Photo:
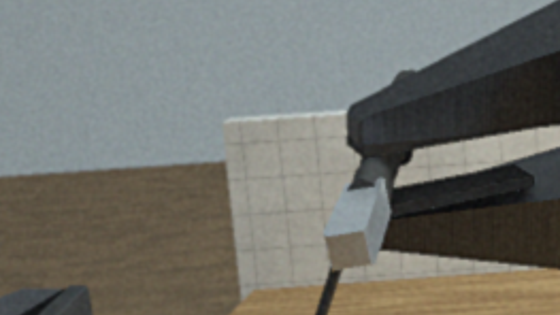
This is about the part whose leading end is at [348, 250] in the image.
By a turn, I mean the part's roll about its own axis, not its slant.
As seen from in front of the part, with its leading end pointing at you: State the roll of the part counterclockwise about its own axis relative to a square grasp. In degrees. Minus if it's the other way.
9.7
